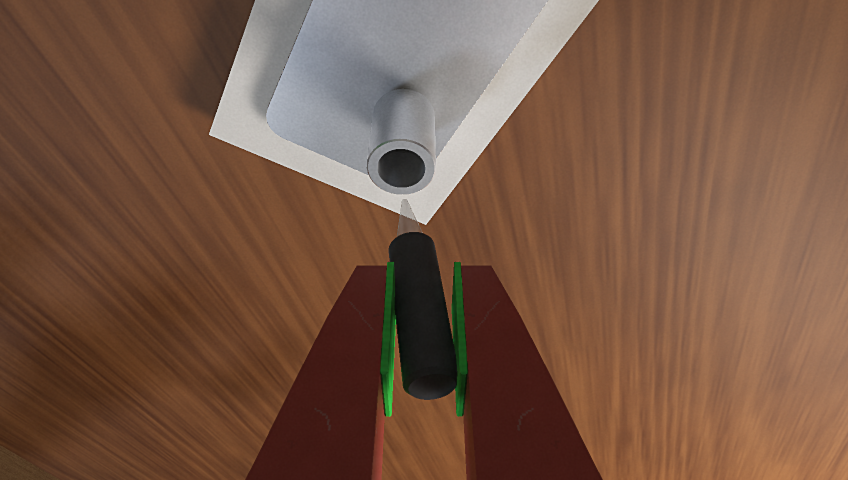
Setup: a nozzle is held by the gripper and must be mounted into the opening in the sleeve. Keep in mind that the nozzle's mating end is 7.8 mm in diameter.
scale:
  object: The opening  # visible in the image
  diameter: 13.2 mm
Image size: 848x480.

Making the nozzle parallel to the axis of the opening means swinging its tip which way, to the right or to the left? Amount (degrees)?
7° right
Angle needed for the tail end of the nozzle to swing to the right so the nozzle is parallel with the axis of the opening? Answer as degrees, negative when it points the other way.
-7
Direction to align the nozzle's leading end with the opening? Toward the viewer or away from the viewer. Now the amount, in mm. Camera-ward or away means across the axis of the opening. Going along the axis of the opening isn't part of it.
2.0 mm toward
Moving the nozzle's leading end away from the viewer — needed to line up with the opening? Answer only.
No
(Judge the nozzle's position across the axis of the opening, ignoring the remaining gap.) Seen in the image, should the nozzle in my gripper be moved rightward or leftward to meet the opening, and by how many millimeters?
Leftward, 1.3 mm
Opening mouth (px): (401, 168)
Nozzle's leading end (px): (404, 201)
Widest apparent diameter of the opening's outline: 48 px
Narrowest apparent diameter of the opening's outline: 39 px
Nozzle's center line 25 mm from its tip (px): (415, 270)
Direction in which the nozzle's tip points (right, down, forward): [-0.12, -0.69, 0.71]
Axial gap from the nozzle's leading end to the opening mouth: 11.1 mm
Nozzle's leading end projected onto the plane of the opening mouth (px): (405, 174)
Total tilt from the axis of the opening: 7°
